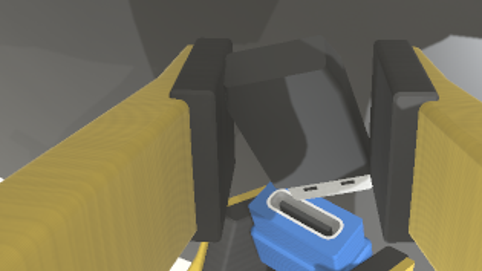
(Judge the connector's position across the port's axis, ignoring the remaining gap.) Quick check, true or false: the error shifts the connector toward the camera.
True
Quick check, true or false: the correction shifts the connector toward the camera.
False
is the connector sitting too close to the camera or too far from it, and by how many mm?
too close to the camera, 3.2 mm
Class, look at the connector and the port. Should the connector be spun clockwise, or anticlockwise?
clockwise
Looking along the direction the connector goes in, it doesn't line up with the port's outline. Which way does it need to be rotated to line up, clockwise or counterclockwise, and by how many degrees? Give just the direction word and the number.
clockwise 37
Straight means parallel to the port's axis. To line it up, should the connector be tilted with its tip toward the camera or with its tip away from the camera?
Tilt it 5° with its tip toward the camera.
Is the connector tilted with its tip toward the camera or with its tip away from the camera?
It's tilted 5° with its tip away from the camera.
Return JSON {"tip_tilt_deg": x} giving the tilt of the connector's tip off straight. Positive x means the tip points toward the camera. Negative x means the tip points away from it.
{"tip_tilt_deg": -5}
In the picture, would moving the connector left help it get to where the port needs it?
Yes
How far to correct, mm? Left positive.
7.1 mm
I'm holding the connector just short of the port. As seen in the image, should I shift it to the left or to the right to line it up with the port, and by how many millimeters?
To the left, 7.1 mm
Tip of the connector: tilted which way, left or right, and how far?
9° to the right
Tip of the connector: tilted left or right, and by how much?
Right by 9°
